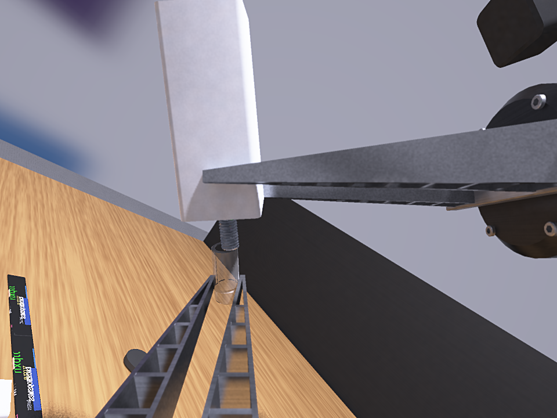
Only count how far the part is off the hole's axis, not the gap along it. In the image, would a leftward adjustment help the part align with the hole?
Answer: Yes

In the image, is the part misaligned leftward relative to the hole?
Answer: No

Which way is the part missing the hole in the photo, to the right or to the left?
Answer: It's missing it to the right.

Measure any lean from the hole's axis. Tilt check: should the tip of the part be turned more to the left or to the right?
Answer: left

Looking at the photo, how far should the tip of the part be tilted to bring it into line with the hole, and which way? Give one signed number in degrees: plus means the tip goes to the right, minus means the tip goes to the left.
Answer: -3°

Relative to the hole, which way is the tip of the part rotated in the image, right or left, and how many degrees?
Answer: Right, 3 degrees

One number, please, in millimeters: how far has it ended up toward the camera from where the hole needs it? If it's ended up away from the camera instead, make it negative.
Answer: +3.6 mm

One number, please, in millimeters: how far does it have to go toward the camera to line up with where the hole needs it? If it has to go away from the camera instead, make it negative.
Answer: -3.6 mm
